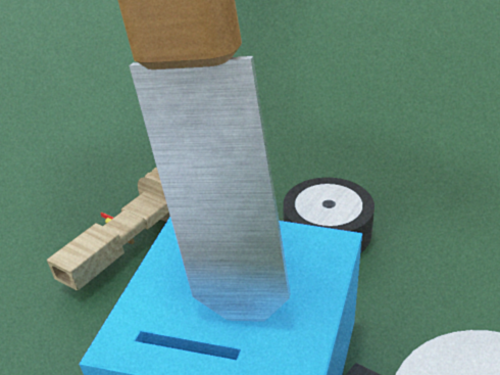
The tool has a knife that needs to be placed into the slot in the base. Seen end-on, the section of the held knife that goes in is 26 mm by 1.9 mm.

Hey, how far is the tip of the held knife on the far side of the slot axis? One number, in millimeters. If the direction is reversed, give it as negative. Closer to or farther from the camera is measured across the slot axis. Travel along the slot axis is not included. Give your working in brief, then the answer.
Tip at (246, 319), slot at (187, 344)
Gap along the axis ≈ 1.7 mm
Pushed straight in, it lands at (246, 323)
Its miss has a component of 10.7 px to the far side
Scale that way ≈ 2.87 px/mm
Offset = 10.7 / 2.87 = 3.7 mm
Answer: +3.7
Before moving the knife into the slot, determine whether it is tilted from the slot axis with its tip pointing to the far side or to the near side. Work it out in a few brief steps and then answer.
If it were straight, the knife would be seen about 42° from end-on
It's seen about 53° from end-on
Its upper end leans 53 - 42 = 11° to the far side, so its tip points to the near side
Answer: near side
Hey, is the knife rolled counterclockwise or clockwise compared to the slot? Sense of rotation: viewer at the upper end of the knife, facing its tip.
counterclockwise
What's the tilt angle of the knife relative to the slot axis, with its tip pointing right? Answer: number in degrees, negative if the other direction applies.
+4
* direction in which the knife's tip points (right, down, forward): [0.09, 0.81, 0.57]
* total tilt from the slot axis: 12°
